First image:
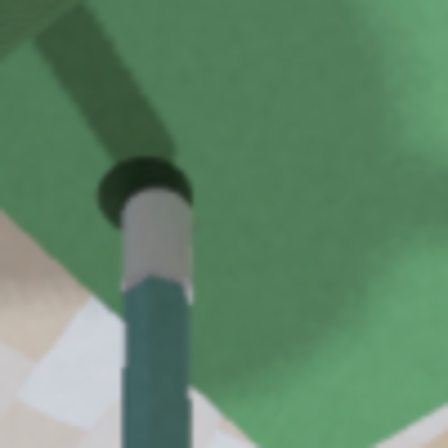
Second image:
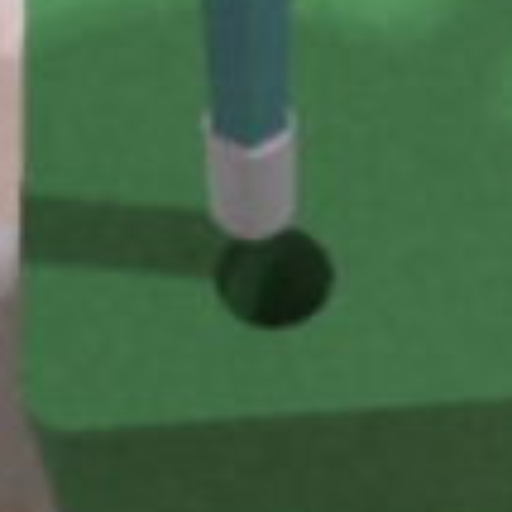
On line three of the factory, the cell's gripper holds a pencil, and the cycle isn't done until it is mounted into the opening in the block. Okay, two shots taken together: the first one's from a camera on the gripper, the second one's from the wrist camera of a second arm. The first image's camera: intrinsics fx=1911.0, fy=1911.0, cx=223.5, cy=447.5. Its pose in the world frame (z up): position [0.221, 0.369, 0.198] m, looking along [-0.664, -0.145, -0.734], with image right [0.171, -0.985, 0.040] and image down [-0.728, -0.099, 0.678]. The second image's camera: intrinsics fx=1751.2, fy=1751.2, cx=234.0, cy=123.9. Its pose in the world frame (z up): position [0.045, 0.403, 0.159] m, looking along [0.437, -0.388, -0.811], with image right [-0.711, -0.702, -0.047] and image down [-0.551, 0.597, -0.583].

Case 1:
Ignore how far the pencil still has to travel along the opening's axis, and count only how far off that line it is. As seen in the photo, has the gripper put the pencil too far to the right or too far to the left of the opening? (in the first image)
It has put it too far to the right.
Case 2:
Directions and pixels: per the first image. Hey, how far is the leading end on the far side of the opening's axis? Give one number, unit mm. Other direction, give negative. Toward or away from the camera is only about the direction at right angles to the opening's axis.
-2.8
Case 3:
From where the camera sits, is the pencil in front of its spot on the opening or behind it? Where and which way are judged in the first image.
in front
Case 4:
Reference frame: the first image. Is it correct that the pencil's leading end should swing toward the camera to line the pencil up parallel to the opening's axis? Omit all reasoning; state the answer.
no
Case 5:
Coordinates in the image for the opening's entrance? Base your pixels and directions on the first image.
(145, 196)
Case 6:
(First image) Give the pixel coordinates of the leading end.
(157, 211)
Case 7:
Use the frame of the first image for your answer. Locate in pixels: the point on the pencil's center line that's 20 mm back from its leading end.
(156, 337)
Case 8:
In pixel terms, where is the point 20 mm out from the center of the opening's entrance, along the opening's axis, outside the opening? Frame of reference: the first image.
(147, 312)
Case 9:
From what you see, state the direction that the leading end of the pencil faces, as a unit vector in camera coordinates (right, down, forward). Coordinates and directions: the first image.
[-0.02, -0.70, 0.71]
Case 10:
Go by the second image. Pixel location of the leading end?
(252, 209)
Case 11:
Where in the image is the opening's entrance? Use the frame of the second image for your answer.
(273, 276)
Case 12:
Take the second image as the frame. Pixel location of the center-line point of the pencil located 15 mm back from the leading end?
(248, 109)
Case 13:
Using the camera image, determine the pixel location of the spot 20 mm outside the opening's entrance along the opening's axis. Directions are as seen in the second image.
(266, 144)
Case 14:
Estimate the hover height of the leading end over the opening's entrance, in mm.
6.6 mm
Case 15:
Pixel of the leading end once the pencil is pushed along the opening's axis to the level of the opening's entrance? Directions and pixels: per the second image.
(255, 250)
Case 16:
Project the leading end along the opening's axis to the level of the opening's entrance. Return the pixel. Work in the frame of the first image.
(156, 174)
